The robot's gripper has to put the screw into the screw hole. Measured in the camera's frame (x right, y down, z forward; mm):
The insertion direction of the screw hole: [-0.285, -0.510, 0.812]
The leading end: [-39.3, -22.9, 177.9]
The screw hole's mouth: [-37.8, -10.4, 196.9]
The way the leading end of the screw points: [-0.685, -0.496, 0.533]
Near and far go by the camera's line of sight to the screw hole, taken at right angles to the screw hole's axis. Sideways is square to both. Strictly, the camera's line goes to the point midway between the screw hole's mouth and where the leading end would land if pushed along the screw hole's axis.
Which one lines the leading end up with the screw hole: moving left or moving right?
right
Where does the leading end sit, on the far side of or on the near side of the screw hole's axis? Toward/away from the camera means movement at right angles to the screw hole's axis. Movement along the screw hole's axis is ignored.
near side
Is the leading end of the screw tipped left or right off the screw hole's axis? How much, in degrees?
left, 26°
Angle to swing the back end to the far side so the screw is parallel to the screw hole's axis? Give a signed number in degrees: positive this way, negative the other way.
-12
